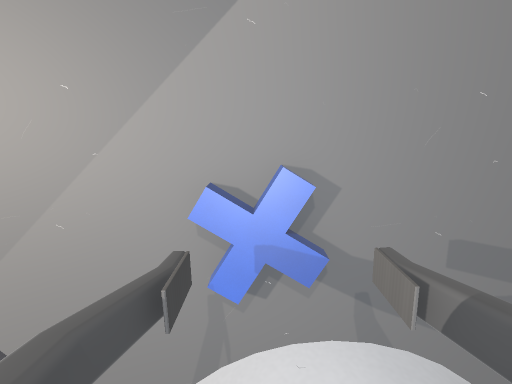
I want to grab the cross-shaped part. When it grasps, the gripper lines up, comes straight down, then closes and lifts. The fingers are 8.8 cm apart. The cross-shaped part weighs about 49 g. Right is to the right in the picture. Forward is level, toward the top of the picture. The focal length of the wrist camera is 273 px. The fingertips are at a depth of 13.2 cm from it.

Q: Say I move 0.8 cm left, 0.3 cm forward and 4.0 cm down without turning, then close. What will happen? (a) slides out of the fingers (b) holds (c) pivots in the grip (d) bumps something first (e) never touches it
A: b

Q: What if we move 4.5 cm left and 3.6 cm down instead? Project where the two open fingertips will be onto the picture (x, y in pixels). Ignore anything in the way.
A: (132, 239) and (275, 237)

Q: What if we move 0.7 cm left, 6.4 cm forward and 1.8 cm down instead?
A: (179, 132) and (353, 128)

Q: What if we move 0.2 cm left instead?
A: (186, 267) and (368, 264)

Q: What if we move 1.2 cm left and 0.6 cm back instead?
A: (166, 278) and (346, 275)

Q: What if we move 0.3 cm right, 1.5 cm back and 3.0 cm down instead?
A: (208, 267) and (354, 265)

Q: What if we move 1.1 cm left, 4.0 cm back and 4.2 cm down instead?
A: (192, 293) and (325, 291)

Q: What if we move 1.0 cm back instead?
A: (191, 286) and (371, 283)
